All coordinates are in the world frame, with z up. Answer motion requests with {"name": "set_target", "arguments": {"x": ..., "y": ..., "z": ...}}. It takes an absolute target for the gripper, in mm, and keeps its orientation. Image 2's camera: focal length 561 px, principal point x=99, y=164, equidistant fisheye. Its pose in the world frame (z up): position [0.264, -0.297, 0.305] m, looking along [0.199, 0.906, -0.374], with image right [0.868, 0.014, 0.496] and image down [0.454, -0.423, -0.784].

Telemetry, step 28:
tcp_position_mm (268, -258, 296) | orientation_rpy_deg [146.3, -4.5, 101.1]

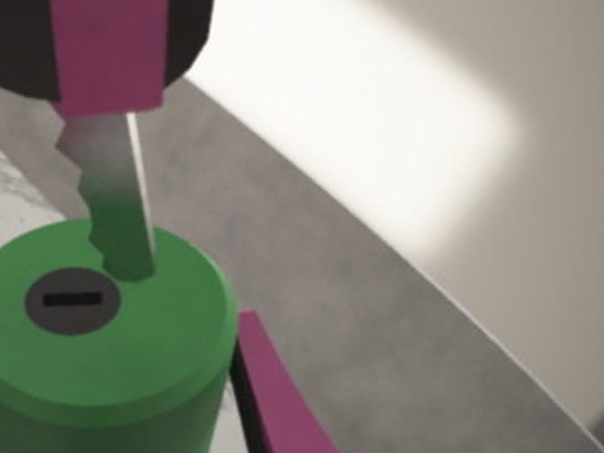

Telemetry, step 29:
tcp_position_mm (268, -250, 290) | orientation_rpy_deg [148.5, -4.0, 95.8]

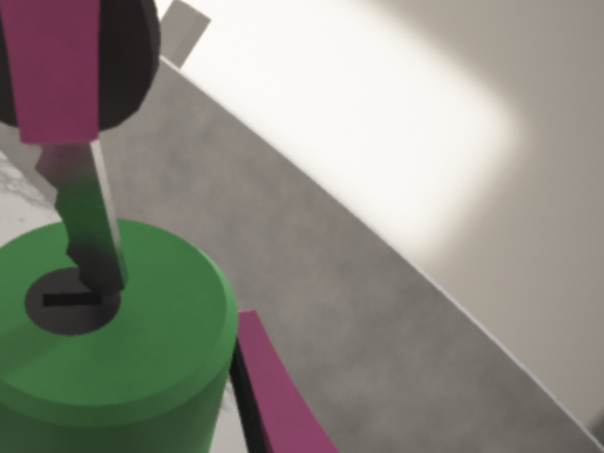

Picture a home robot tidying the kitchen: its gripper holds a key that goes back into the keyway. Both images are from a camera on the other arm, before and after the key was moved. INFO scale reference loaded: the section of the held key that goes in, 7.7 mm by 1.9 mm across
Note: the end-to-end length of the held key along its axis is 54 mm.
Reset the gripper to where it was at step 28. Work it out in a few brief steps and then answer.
Now at (268, -250, 290)
Move by (0, -8, 6)
x: 268 + 0 = 268
y: -250 - 8 = -258
z: 290 + 6 = 296
Answer: {"name": "set_target", "arguments": {"x": 268, "y": -258, "z": 296}}
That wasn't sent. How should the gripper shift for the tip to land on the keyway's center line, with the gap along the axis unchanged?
{"name": "set_target", "arguments": {"x": 264, "y": -251, "z": 288}}
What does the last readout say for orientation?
[148.5, -4.0, 95.8]
